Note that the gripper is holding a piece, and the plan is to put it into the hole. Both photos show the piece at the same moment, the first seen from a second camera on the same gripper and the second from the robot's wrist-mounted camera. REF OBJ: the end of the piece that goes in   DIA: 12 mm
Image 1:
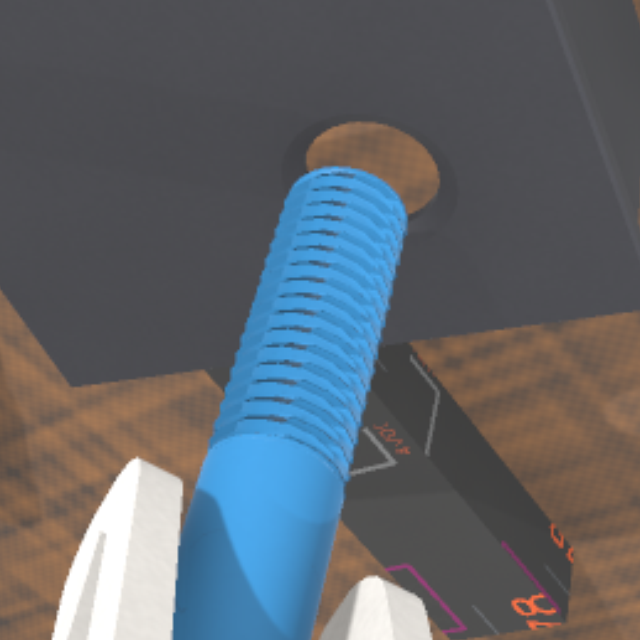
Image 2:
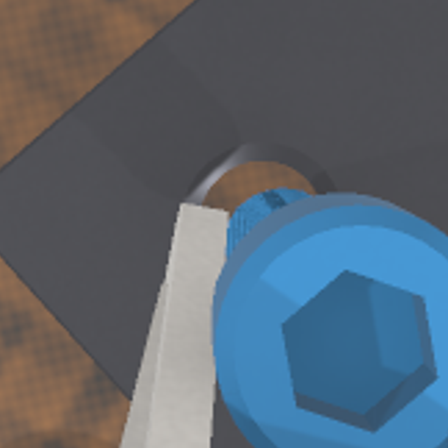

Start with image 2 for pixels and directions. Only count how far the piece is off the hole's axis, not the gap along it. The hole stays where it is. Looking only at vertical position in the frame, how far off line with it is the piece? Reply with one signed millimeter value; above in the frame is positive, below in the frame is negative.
-1.3 mm
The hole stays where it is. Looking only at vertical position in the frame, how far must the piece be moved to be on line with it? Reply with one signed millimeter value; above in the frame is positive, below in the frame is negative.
+1.3 mm
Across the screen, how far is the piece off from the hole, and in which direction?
1.5 mm to the right
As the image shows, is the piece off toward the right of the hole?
Yes
